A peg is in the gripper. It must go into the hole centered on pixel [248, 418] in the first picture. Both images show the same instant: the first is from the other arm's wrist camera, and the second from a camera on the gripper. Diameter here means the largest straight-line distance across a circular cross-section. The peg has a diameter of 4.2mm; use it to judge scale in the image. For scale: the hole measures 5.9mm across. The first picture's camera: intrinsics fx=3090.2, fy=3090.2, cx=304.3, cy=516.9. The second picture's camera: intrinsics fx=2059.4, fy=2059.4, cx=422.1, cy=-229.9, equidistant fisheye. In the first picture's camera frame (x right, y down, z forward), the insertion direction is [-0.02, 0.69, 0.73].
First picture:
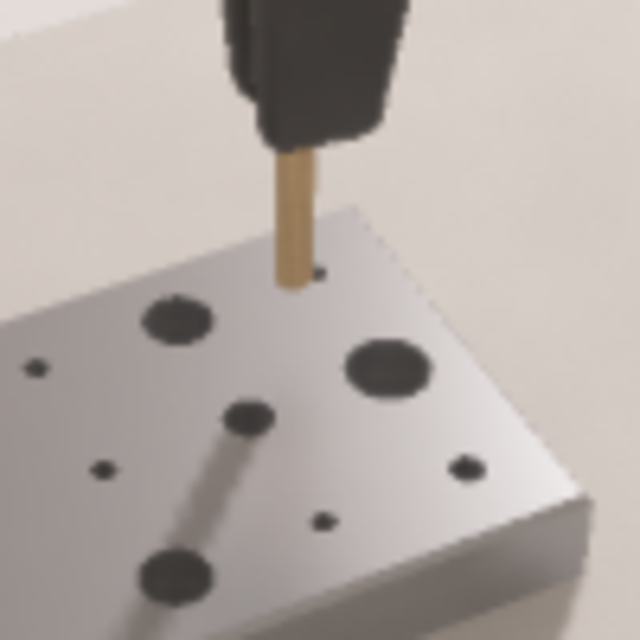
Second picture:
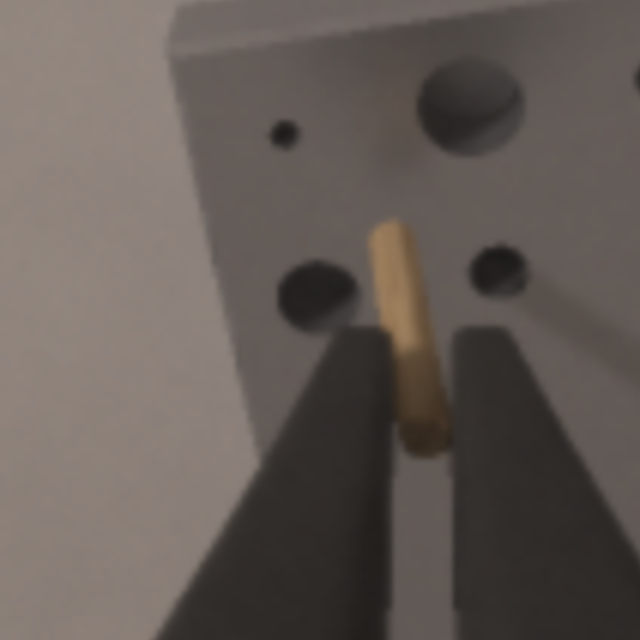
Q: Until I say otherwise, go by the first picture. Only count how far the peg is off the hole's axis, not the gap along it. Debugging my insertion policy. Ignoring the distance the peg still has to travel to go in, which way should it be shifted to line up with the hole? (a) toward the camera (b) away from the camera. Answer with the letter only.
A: a
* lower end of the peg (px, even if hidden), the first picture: [293, 280]
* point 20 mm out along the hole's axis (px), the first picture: [250, 281]
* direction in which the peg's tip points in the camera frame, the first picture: [-0.02, 0.61, 0.79]
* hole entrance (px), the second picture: [499, 272]
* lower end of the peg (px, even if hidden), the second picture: [392, 239]
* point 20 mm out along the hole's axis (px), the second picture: [506, 377]
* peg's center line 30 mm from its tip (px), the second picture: [424, 421]
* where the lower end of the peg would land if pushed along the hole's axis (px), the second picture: [393, 195]
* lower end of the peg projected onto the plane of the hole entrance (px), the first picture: [291, 342]
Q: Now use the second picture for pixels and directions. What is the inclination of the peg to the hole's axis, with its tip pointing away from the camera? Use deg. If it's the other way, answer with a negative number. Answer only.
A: -2
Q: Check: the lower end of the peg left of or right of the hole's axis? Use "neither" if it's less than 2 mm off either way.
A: left
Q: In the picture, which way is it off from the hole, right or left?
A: left
